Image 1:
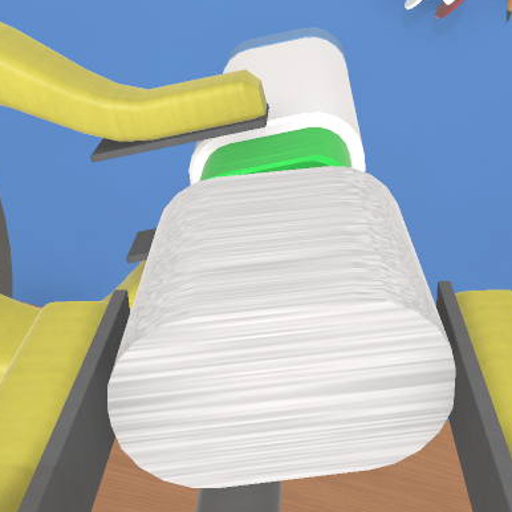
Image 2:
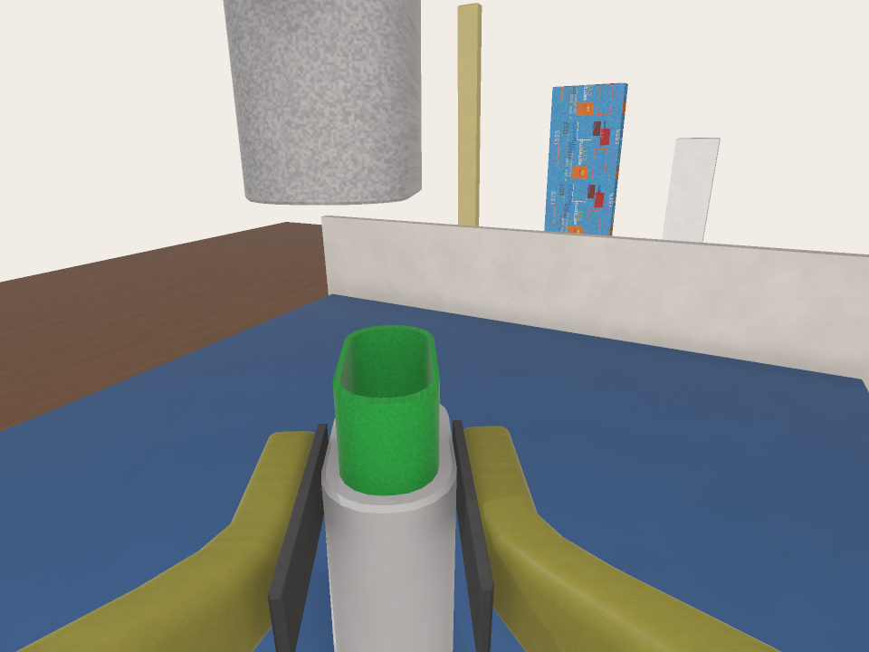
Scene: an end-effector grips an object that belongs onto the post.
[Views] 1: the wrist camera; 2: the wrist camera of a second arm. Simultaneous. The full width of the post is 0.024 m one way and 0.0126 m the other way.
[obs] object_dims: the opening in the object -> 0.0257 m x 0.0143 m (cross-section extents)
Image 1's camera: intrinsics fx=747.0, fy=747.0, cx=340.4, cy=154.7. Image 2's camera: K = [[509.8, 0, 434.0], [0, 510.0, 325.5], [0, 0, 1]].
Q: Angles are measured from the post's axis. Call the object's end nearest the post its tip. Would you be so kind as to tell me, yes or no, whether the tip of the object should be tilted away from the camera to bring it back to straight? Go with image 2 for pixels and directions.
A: Yes
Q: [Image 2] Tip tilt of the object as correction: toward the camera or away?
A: As correction, the tip should be tilted 2° away from the camera.
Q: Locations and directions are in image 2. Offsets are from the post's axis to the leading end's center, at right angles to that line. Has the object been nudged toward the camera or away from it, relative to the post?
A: Away from it
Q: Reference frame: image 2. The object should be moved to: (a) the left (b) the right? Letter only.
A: b
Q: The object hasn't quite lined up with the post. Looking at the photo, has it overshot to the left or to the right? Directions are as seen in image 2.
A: It has overshot to the left.
